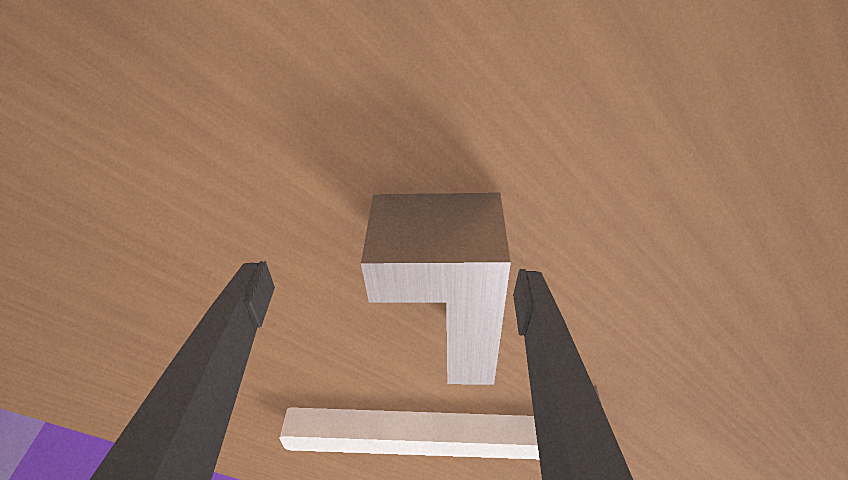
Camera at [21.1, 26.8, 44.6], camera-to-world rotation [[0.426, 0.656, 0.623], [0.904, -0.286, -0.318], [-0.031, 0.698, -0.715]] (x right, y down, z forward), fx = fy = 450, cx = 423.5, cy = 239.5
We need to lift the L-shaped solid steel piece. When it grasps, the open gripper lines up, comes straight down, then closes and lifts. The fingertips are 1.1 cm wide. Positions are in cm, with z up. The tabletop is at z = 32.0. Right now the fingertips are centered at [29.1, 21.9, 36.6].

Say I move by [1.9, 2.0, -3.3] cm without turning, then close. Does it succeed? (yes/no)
no

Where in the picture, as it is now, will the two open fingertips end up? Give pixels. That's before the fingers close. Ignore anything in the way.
[382, 219] and [580, 225]

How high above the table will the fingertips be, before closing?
1.3 cm

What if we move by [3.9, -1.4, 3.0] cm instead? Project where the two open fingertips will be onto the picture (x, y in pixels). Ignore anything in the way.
[288, 445] and [520, 454]

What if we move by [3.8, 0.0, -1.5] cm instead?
[351, 306] and [543, 312]

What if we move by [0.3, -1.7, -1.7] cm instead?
[248, 255] and [459, 261]

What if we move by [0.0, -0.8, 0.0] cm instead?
[248, 281] and [488, 288]

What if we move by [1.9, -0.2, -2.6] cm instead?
[323, 251] and [517, 257]

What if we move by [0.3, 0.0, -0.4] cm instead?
[282, 269] and [518, 276]
